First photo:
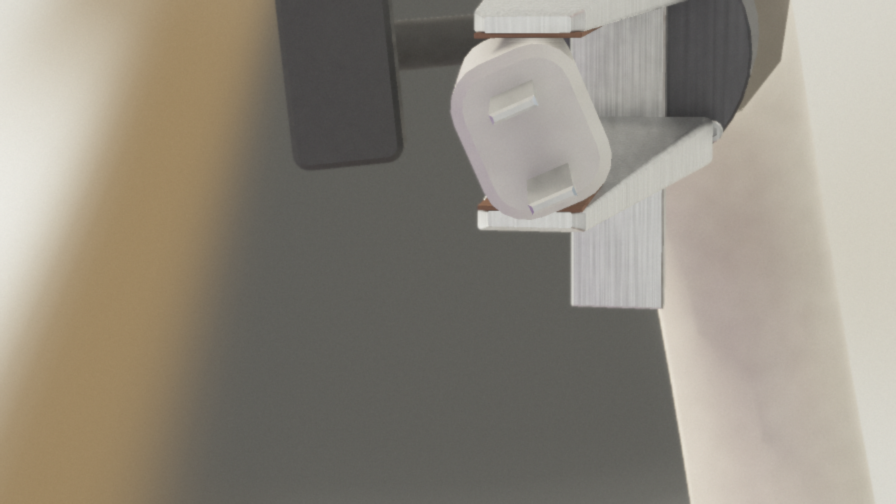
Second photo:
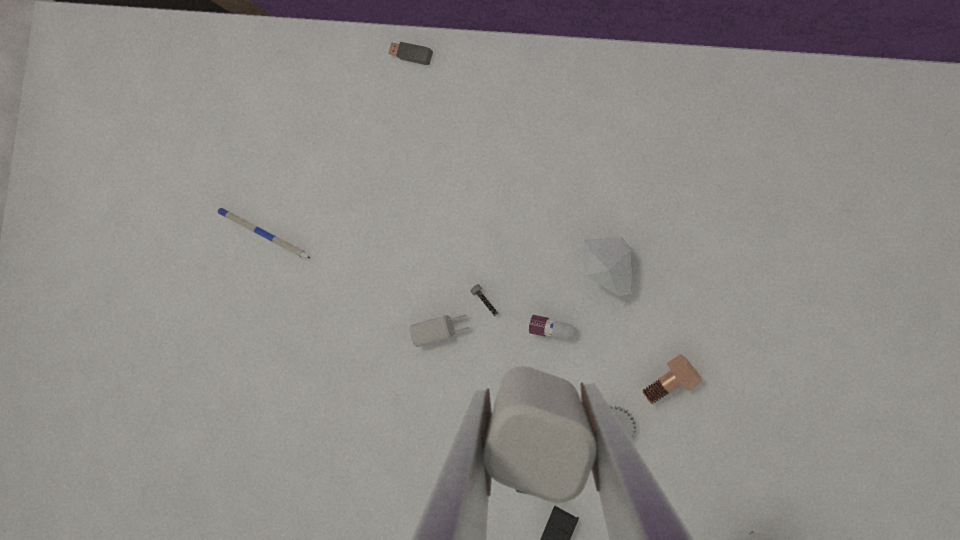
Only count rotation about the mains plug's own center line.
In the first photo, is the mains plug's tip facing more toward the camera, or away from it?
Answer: Toward
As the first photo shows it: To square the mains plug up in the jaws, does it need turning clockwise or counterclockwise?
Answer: Clockwise
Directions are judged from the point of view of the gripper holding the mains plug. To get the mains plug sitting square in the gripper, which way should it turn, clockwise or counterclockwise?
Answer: Counterclockwise
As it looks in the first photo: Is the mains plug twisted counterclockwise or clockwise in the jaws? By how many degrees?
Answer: Counterclockwise, 23 deg
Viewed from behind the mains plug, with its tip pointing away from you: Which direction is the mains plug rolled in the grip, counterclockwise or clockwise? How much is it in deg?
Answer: Clockwise, 23 deg
